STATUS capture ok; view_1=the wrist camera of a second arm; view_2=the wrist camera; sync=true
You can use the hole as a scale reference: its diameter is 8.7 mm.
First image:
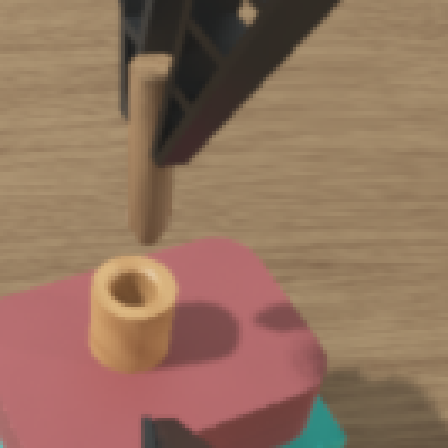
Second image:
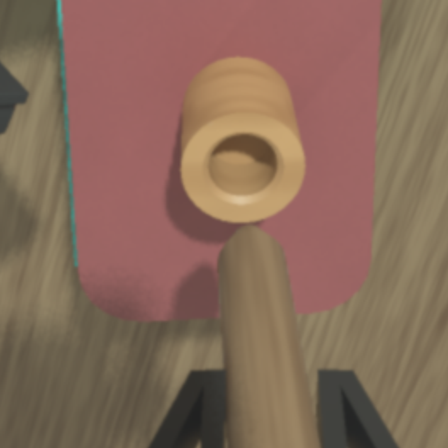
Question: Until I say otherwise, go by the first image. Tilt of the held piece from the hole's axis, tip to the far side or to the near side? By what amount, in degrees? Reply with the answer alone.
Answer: Far side, 0.6°
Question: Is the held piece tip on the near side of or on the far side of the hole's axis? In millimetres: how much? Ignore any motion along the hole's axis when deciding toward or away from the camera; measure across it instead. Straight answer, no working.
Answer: Far side, 0.9 mm
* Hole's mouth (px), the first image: (134, 286)
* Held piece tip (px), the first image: (147, 239)
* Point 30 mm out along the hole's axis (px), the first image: (146, 159)
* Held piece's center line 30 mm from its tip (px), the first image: (153, 100)
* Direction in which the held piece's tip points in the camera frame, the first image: [0.00, 0.59, 0.81]
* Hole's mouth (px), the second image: (243, 168)
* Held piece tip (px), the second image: (248, 238)
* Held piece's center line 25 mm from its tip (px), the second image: (269, 410)
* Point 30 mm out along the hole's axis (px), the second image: (260, 347)
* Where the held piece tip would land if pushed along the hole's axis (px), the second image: (243, 181)
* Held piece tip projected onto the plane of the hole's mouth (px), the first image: (143, 283)
